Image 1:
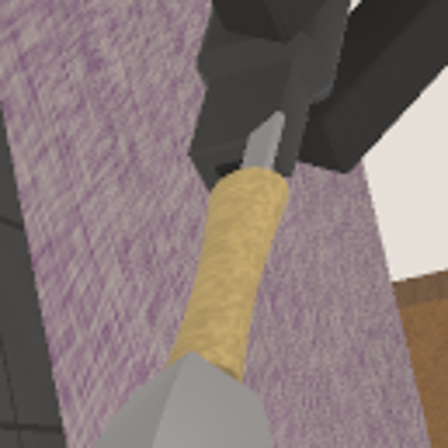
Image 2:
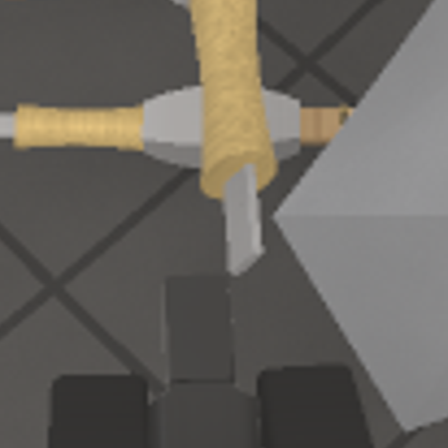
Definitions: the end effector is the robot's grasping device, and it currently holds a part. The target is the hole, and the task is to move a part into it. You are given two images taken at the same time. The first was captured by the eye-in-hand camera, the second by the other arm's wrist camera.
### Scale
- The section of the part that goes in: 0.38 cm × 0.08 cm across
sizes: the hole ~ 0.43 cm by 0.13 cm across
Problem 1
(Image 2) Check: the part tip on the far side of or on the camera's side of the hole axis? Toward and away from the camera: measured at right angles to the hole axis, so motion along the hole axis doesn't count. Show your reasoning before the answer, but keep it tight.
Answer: Image 2: tip at (246, 264), hole at (194, 295)
Image 1: tip at (267, 125), hole at (239, 167)
Let g be the gap along the axis, d the offset away from image 2's camera, and s the offset to the right in image 2
s ≈ 4.1 mm
In image 2 it looks 2.2 mm out along the axis: 0.88 g - 0.48 d + 0.01 s = 2.2
In image 1 it looks 1.3 mm across the axis (right is positive): -0.87 d - 0.49 s = 1.3
Solving: g = 0.4 mm, d = -3.8 mm
=> camera's side
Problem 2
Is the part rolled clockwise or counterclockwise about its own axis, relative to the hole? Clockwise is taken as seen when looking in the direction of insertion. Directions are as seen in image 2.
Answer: counterclockwise
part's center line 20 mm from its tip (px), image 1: (220, 307)
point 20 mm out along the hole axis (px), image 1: (193, 345)
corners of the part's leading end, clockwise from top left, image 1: (248, 135), (278, 109), (286, 115), (256, 140)
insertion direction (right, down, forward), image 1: [0.24, -0.81, 0.53]
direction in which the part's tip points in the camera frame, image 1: [0.24, -0.81, 0.53]
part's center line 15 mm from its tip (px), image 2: (233, 111)
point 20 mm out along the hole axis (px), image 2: (183, 97)
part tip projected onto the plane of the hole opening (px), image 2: (246, 268)
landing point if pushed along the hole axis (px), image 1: (268, 122)
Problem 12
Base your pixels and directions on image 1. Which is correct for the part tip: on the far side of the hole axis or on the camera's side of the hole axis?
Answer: camera's side
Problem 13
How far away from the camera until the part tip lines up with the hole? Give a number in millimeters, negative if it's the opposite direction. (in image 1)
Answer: 5.4
